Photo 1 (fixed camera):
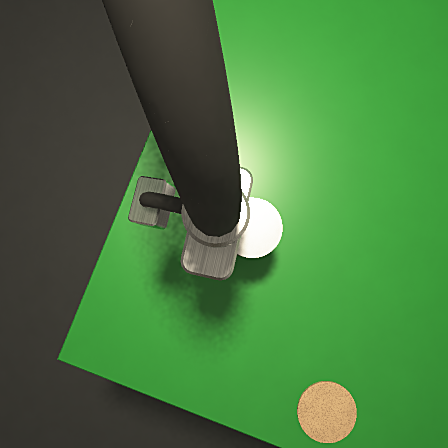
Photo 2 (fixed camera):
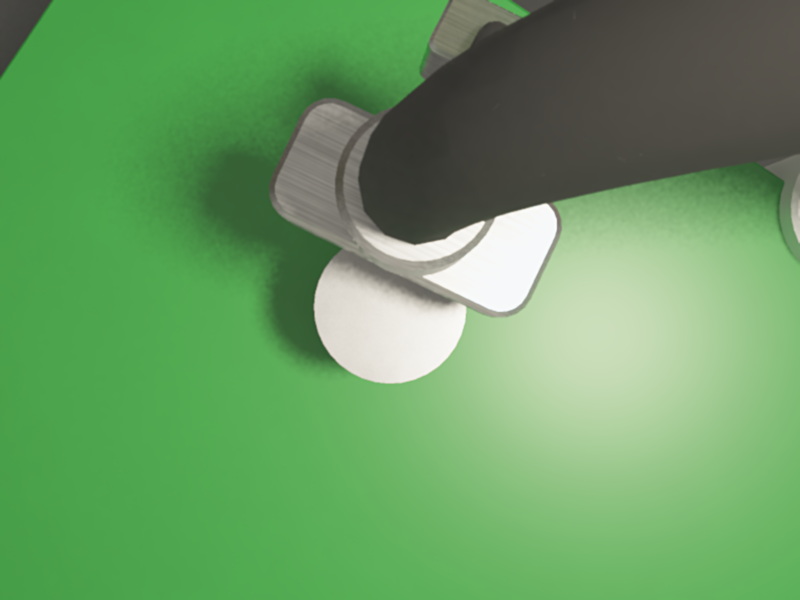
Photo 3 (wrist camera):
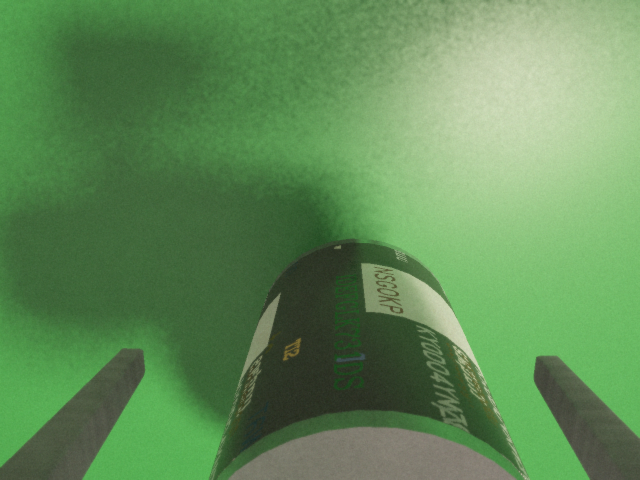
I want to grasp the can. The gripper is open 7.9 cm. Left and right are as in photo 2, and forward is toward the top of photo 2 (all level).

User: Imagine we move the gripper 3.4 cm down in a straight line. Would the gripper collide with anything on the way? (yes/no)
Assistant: no
